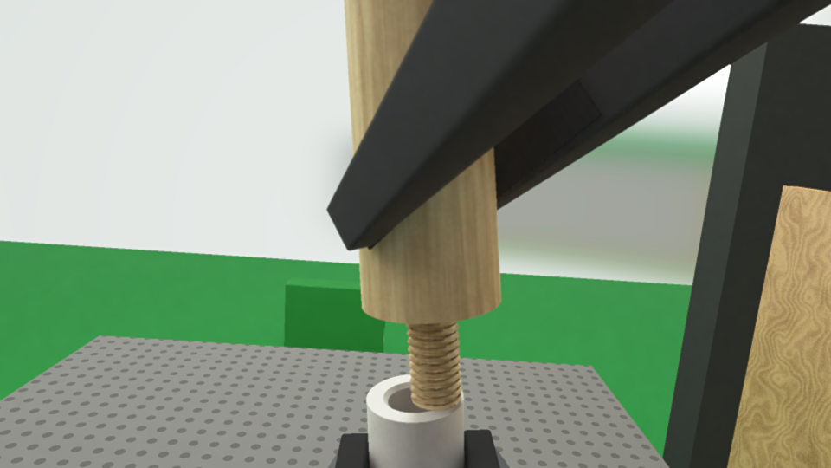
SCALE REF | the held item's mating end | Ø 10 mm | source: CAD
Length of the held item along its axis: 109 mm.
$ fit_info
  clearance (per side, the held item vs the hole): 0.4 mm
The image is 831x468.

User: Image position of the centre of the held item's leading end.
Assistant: [436, 398]
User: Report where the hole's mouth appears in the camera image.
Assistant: [415, 396]
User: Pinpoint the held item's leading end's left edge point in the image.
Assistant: [412, 399]
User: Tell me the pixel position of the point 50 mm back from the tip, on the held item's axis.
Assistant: [422, 135]
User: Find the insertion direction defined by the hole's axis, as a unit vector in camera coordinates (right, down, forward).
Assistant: [0.02, 0.98, 0.19]
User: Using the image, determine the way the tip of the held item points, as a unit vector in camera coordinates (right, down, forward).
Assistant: [0.06, 0.98, 0.17]
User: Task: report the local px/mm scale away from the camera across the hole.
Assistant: 2.5
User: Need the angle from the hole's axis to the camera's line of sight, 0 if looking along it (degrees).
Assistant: 62°
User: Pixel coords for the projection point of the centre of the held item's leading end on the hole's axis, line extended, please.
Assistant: [415, 394]
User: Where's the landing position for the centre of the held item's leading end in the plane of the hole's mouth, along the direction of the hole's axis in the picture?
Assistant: [436, 400]
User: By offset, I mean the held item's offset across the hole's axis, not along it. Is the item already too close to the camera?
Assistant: Yes
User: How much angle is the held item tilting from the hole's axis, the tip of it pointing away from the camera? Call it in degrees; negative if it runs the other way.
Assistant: -1
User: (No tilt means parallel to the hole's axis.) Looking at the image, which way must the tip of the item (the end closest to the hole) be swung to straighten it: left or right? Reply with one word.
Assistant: left
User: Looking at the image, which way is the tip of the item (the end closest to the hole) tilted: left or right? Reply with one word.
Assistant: right
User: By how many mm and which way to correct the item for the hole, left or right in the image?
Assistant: 4 mm left
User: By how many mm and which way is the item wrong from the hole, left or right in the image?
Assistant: 4 mm right
